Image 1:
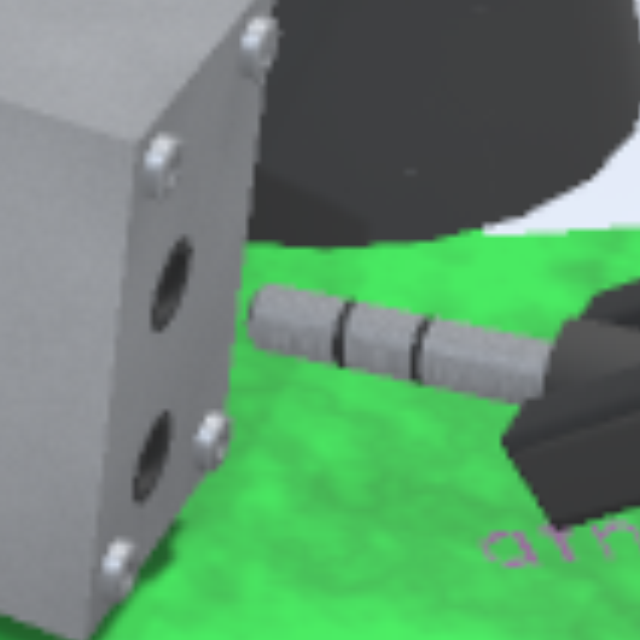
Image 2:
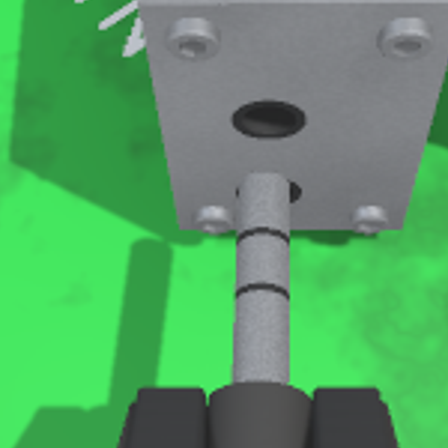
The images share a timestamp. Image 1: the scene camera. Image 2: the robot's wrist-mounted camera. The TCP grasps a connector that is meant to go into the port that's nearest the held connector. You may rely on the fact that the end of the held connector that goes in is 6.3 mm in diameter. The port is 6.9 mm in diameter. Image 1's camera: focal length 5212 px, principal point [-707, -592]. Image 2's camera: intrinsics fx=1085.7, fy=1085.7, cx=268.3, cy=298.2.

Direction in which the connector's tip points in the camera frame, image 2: [0.02, -0.87, 0.50]
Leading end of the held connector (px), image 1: [255, 314]
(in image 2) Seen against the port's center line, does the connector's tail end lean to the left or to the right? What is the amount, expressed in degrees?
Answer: Left, 1 degree
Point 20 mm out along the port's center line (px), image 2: [269, 266]
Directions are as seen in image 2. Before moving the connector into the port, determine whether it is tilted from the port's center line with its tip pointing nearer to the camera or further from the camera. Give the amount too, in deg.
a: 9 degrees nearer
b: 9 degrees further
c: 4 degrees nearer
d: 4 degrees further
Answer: b
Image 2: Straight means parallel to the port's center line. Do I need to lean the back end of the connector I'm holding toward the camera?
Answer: No.
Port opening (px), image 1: [171, 284]
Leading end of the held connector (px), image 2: [264, 180]
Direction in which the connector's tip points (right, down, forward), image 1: [-0.84, -0.11, 0.53]
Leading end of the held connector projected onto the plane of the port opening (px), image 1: [169, 285]
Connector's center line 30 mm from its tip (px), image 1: [564, 380]
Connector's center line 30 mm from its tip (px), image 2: [259, 403]
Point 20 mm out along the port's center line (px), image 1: [371, 353]
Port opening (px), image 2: [269, 120]
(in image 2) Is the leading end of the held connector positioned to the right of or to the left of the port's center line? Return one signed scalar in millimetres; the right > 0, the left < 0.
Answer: -0.5
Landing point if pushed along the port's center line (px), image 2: [264, 119]
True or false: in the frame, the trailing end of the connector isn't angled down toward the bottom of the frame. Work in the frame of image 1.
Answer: True
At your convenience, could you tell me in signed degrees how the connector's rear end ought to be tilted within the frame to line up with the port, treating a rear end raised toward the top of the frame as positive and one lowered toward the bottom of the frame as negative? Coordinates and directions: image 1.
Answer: -7°
